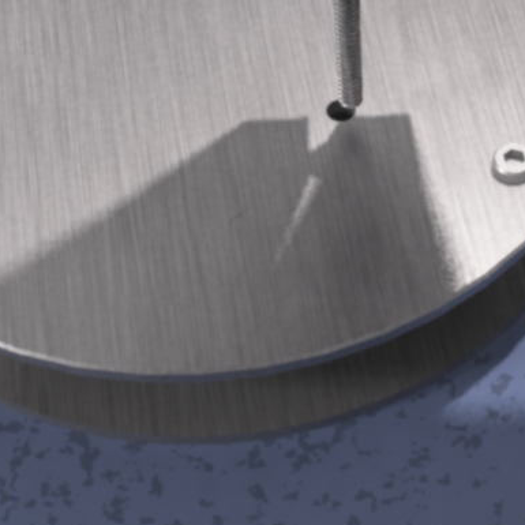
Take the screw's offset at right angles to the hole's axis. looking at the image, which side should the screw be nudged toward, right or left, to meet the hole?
left
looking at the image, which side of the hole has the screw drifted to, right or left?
right
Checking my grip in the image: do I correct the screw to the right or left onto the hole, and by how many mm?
Left, 1.3 mm
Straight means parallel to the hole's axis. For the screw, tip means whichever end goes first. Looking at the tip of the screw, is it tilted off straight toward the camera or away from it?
Toward
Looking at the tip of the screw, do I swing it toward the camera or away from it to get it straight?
Away
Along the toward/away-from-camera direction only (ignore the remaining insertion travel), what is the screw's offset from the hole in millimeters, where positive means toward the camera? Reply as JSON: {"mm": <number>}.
{"mm": 1.6}
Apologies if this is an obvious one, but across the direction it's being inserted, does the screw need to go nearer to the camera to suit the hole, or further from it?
further
